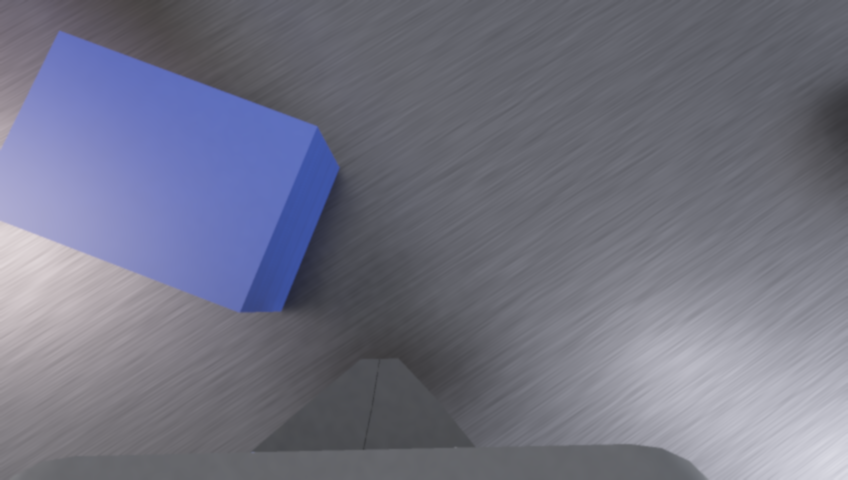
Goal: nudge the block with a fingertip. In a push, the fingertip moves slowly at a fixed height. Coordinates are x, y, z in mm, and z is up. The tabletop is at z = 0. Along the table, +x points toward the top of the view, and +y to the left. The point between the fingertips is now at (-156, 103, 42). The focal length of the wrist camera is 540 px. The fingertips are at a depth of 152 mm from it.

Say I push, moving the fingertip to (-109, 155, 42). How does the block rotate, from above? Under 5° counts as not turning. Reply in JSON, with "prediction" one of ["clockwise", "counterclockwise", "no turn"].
{"prediction": "no turn"}

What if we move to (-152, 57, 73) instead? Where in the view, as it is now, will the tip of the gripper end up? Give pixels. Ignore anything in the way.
(574, 383)
